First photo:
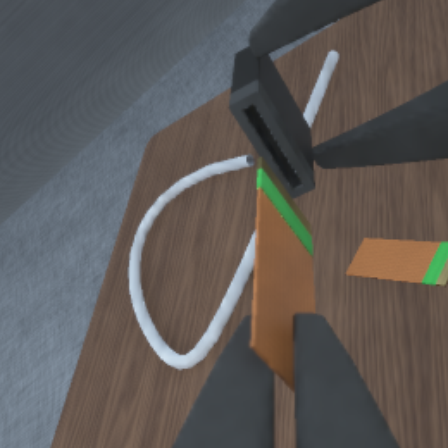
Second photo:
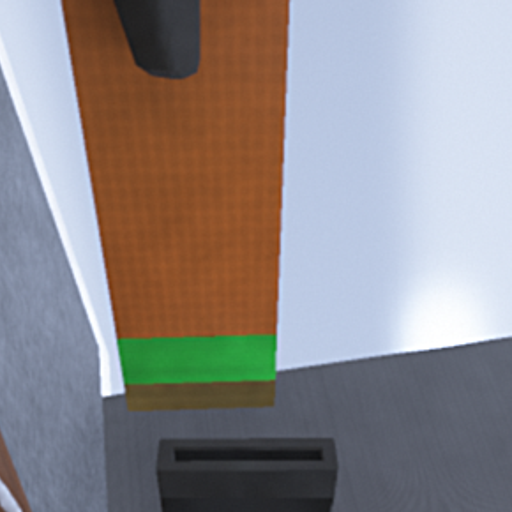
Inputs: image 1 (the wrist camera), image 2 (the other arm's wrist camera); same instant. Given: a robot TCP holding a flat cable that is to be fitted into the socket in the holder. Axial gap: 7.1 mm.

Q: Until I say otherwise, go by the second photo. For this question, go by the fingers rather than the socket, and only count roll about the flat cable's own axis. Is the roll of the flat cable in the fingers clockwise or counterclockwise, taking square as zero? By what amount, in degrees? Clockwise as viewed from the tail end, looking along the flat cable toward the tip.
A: 31 deg counterclockwise
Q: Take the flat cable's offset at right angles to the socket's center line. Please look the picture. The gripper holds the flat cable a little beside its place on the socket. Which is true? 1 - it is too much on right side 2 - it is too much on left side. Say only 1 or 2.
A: 2
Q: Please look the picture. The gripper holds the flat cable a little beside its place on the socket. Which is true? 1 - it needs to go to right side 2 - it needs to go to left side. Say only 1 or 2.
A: 1
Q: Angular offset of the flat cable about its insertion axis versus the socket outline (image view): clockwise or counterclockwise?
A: counterclockwise
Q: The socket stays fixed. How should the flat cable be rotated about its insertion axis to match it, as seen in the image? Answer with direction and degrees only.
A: clockwise 3 degrees
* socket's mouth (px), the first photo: (274, 149)
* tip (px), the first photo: (285, 193)
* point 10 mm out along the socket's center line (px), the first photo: (273, 177)
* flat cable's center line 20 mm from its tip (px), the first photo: (286, 259)
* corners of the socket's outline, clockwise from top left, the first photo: (243, 111), (253, 105), (302, 184), (292, 189)
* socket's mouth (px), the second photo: (247, 453)
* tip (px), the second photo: (201, 407)
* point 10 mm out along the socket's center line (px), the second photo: (247, 390)
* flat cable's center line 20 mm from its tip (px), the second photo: (191, 247)
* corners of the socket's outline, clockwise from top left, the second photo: (173, 448), (320, 448), (321, 459), (172, 459)
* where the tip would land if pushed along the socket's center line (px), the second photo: (204, 451)
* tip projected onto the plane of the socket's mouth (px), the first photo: (285, 173)
